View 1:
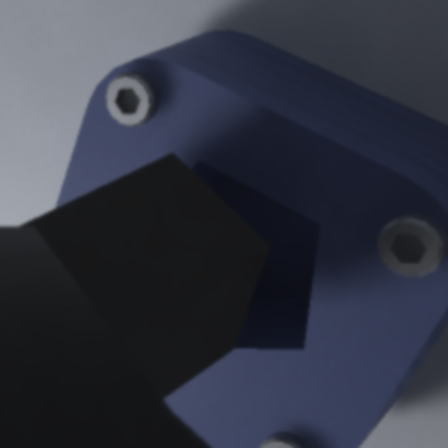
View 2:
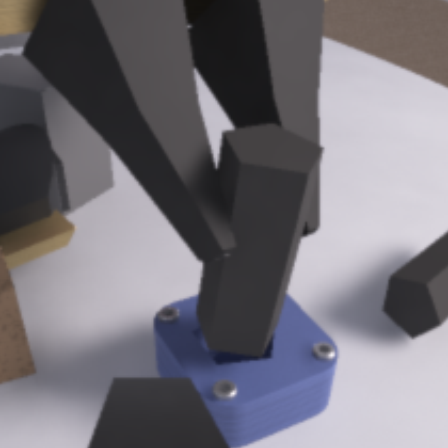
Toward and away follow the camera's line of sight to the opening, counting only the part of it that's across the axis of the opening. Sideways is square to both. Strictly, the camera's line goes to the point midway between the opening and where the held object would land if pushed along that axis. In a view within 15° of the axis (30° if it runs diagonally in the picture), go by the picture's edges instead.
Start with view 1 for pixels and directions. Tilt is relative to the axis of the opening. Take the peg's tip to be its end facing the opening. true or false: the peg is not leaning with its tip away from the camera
true
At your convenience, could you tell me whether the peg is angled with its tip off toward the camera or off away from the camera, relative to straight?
Toward
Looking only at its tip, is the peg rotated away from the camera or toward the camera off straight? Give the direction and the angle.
Toward the camera, 8°
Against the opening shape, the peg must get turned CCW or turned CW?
CCW
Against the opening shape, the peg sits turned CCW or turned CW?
CW
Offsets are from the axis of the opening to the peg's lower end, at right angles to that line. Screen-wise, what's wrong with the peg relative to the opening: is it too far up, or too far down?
It's too far up on the screen.
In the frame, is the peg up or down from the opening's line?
It's up from the line in the frame.
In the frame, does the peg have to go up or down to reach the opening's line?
It has to go down in the frame.
